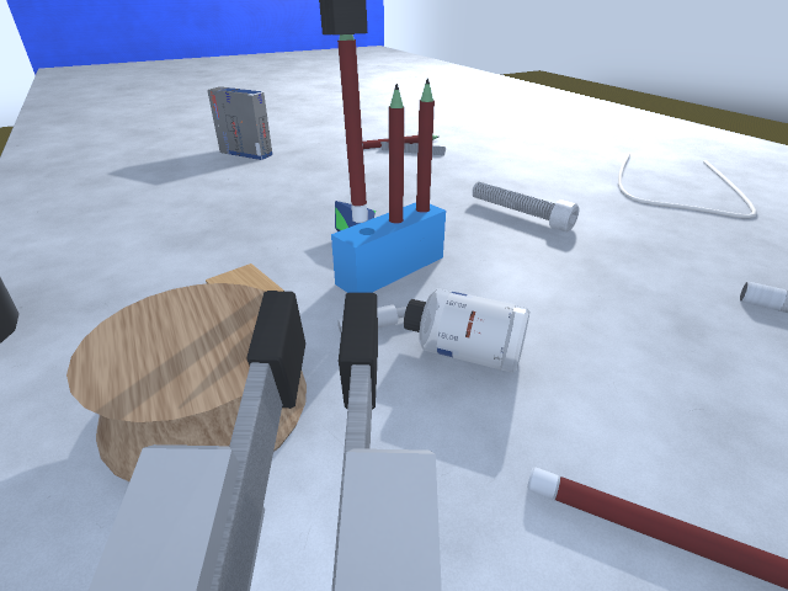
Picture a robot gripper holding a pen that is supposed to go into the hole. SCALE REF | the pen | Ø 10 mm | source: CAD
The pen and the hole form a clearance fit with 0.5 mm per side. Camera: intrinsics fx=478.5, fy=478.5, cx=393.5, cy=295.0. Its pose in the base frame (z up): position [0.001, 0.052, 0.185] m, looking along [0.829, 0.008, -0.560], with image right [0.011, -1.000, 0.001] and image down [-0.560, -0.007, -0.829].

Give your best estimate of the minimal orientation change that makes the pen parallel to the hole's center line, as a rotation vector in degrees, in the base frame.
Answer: [2, -4, 0]
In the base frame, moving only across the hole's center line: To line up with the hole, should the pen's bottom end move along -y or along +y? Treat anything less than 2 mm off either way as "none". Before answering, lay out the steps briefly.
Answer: Move right ≈ 4.2 mm, along [0.08, -1.00, 0.00]
Move to the far side ≈ 2.2 mm, along [1.00, 0.08, 0.00]
y: 4.2 × -1.0 + 2.2 × 0.08 = -4.0 mm
Answer: -y
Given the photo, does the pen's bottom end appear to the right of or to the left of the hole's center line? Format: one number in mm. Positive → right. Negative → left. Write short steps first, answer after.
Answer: Leading end at [360, 220], hole at [367, 231]
Gap along the axis ≈ 9.1 mm
Pushed straight in, it lands at [360, 233]
Its miss has a component of 6.3 px left
Scale that way ≈ 1.49 px/mm
Offset = 6.3 / 1.49 = 4.2 mm
Answer: -4.2
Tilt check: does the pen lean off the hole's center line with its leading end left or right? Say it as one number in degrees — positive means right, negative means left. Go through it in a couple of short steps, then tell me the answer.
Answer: Leading end at [360, 220]
50 mm back along its center line: [354, 143]
If it were straight, that would be at [357, 144]
The difference has a component of 2.7 px left
At about 1.66 px/mm, that's 2.7 / 1.66 = 1.6 mm
Its tail end leans asin(1.6 / 50) = 2° that way, so its leading end points right
Answer: 2
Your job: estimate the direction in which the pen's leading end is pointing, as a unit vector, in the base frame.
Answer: [-0.07, -0.04, -1.00]
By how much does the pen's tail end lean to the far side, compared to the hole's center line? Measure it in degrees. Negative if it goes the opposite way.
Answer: 4
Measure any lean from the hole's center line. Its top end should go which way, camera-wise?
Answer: Toward the camera.
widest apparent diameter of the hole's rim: 16 px
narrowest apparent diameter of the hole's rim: 7 px
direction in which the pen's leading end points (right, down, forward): [0.04, 0.87, 0.50]
